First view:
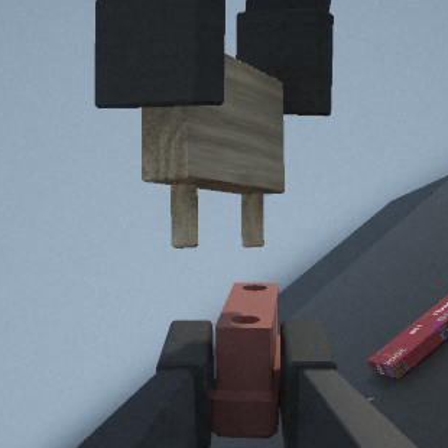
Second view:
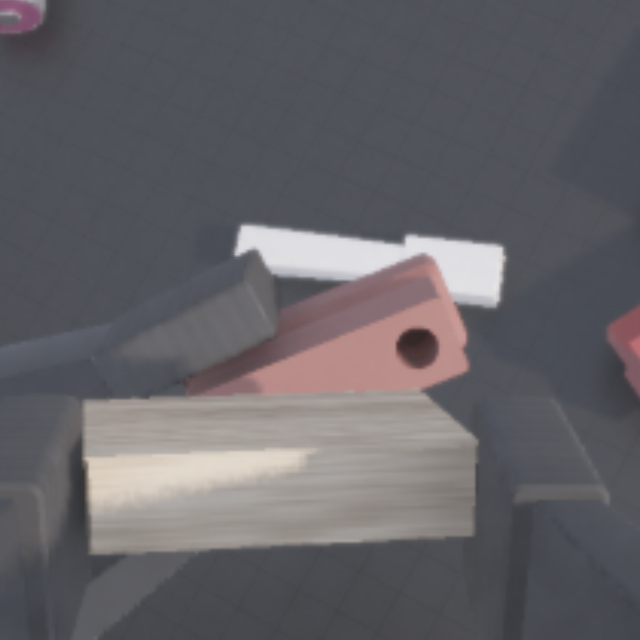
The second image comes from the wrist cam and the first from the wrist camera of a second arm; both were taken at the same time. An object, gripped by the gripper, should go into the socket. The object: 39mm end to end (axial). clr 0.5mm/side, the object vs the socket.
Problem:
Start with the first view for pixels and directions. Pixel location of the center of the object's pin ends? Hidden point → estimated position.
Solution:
[222, 247]
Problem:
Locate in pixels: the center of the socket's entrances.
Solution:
[250, 302]
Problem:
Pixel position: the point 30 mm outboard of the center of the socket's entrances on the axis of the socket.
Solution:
[250, 167]
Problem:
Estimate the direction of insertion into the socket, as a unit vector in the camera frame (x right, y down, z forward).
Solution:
[0.00, 0.94, 0.35]
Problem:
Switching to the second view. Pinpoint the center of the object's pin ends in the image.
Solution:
[241, 412]
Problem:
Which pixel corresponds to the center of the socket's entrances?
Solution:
[325, 385]
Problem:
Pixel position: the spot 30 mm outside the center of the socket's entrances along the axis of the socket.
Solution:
[330, 462]
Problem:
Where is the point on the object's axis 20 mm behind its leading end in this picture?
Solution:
[262, 451]
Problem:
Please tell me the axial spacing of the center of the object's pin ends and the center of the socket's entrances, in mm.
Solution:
14.1 mm
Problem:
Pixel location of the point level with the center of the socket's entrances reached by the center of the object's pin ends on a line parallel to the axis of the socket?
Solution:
[245, 379]
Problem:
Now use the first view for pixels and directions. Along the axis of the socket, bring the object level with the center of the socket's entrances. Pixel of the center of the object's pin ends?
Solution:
[222, 313]
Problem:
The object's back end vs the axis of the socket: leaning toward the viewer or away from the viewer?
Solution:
away
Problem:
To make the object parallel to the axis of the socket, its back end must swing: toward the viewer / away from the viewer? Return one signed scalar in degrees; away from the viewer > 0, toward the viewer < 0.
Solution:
-10.3
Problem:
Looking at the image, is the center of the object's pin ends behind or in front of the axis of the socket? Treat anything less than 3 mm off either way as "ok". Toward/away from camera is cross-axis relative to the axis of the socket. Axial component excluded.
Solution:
in front
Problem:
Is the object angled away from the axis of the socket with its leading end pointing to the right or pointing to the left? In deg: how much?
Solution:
right, 0.3°
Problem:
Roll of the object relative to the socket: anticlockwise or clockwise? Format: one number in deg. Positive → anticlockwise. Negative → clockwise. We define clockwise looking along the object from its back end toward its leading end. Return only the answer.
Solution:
-23.4
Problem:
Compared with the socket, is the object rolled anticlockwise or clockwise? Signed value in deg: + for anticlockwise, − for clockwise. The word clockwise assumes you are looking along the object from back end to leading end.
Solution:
-23.4
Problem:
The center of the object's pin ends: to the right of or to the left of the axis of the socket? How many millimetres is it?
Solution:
left, 6.0 mm
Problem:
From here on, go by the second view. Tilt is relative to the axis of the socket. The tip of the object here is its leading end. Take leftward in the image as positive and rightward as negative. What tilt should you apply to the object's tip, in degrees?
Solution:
-8.8°
